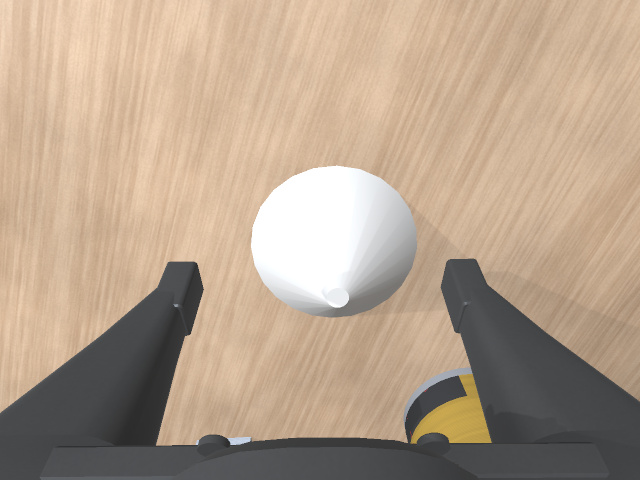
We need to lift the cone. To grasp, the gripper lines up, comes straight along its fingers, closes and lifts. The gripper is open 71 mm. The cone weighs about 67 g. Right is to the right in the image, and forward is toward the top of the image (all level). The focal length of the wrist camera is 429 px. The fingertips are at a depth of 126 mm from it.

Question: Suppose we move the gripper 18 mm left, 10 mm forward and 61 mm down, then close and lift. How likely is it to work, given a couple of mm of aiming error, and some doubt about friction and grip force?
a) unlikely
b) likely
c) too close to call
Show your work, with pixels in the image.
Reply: Open fingertips: [193, 184] and [364, 182]
Their height above the table: 7 mm
Way in: a finger hits the cone at [367, 203].
Answer: a
